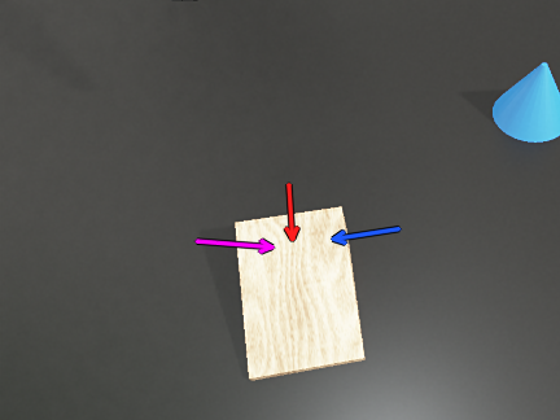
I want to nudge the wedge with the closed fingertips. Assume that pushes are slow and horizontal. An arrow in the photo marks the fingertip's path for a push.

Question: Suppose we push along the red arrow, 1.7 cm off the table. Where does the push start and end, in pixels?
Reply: From (289, 184) to (292, 238)

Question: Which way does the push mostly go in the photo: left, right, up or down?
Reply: down

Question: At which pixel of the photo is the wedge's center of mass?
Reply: (299, 276)

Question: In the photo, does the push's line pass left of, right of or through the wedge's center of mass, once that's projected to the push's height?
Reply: Through it

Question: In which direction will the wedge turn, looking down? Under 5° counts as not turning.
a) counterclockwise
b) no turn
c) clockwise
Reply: b
